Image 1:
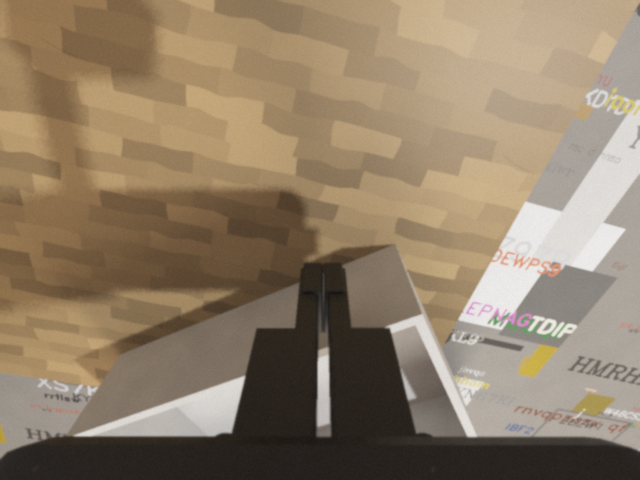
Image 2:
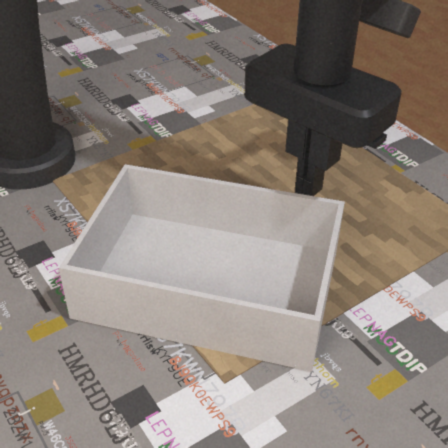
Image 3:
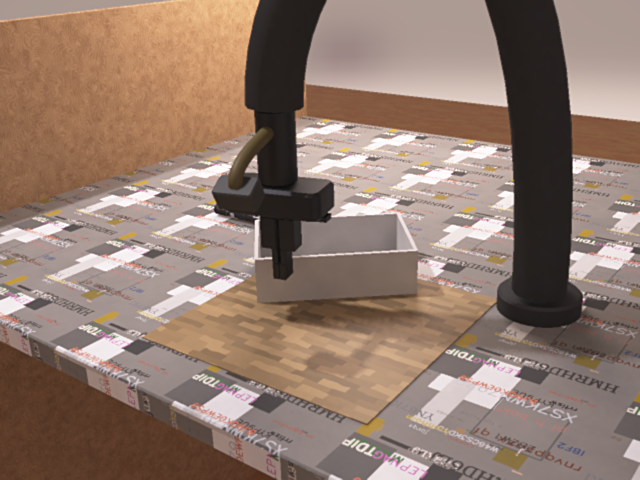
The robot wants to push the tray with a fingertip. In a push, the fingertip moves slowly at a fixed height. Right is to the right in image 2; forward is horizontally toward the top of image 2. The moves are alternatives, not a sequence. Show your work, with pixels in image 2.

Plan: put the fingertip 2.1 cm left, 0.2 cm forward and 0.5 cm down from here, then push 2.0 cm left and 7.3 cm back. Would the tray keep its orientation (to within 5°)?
Center of mass: [210, 266]
Path: [282, 193] to [262, 254]
Looking along the push, its line passes 3.9 cm left of the center of mass.
Pushing on the left turns it clockwise.
Answer: No.

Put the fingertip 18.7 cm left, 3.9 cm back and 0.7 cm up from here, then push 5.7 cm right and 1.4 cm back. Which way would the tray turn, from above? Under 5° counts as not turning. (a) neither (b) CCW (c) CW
Center of mass: [210, 266]
Path: [71, 212] to [143, 225]
Looking along the push, its line passes 0.1 cm left of the center of mass.
That leaves almost no lever to turn it.
Answer: a
